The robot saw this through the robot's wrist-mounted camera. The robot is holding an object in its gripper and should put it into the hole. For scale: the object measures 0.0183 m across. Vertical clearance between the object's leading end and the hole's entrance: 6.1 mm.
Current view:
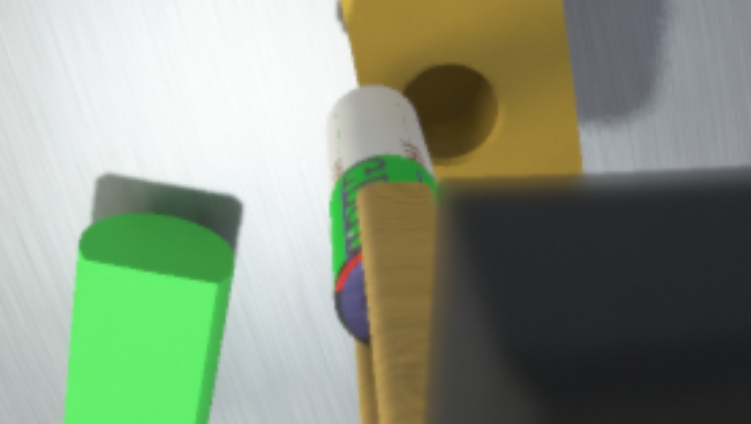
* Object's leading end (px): [371, 128]
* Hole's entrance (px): [449, 114]
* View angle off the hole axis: 22°
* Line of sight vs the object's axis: 21°
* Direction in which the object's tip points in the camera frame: [0.01, -0.24, 0.97]
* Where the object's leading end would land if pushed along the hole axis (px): [370, 117]
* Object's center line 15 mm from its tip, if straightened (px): [376, 157]
